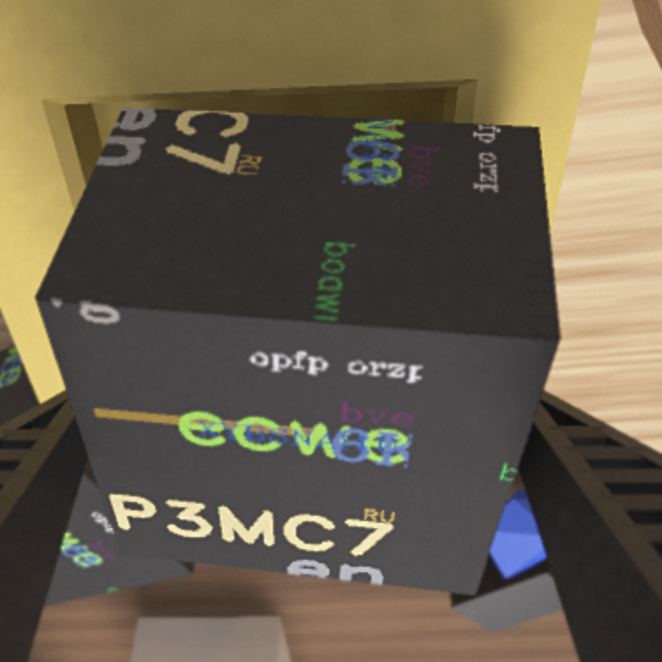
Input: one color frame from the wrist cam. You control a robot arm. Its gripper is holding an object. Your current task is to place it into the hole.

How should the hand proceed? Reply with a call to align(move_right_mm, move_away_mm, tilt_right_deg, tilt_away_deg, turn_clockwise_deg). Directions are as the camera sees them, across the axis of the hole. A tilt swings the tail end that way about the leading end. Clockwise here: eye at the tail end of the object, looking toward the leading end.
align(-7.7, 2.2, 5, -2, -2)
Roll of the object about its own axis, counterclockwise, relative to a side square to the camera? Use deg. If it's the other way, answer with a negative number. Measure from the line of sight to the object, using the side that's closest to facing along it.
6
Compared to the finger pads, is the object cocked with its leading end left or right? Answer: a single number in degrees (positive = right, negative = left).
7
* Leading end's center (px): x=321, y=273
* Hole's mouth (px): x=269, y=261
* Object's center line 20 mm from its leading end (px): x=305, y=377
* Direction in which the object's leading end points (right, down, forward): [0.15, -0.76, 0.63]
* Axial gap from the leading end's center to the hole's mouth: 5 mm
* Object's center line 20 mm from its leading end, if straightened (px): x=319, y=375
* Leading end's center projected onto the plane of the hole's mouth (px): x=322, y=252
